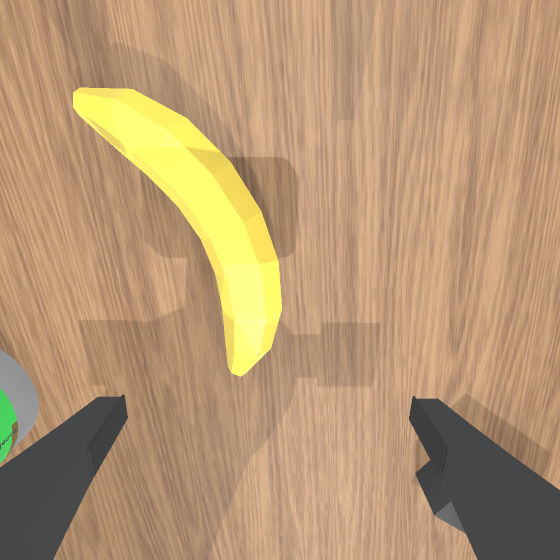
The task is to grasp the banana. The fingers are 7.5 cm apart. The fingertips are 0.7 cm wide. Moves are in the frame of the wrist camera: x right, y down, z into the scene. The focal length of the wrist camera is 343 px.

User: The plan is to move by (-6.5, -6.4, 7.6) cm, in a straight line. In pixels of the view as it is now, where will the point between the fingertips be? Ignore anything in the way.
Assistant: (141, 217)

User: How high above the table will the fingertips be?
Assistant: -2.3 cm

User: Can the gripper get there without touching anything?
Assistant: No

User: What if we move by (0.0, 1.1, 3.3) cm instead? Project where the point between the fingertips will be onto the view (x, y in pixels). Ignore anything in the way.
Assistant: (272, 403)

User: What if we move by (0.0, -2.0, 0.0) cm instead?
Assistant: (269, 331)

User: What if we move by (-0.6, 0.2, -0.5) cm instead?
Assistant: (245, 423)

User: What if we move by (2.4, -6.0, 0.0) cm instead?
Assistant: (361, 178)

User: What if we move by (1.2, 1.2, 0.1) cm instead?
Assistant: (313, 451)

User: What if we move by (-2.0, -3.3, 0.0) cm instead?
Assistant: (194, 282)

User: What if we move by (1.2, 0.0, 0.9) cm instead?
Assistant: (311, 395)
